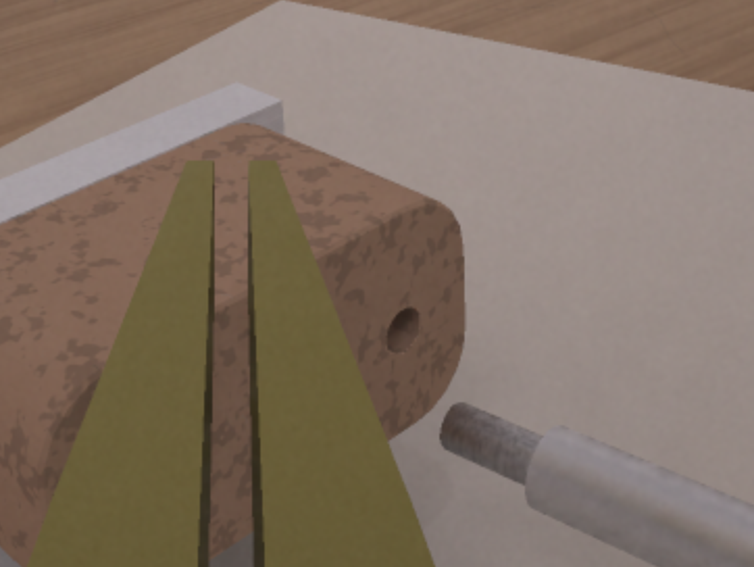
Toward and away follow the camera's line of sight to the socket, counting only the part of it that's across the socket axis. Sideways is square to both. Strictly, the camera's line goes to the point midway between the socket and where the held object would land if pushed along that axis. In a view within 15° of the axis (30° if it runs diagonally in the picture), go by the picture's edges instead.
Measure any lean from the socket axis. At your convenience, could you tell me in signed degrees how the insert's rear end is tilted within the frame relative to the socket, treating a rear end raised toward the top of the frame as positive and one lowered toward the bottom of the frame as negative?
+5°
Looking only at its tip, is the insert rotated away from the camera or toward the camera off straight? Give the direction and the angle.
Toward the camera, 5°
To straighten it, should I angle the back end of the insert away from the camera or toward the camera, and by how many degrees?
Toward the camera, 5 degrees
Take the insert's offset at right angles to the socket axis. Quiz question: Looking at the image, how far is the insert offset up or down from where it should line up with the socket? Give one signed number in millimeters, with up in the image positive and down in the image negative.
-7.2 mm
